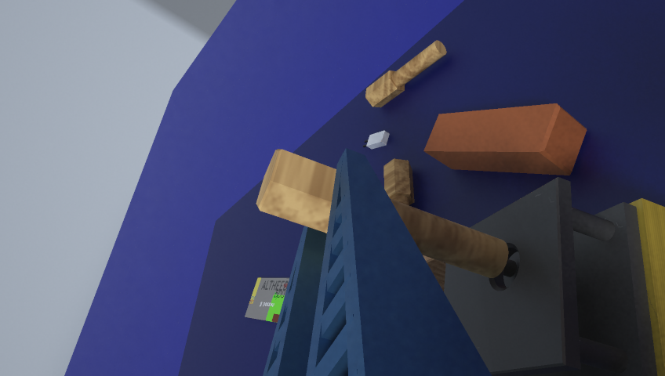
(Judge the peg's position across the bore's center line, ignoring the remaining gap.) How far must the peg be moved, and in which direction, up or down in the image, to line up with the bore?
1.2 mm down
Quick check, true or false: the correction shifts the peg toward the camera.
True
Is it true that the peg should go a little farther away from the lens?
No
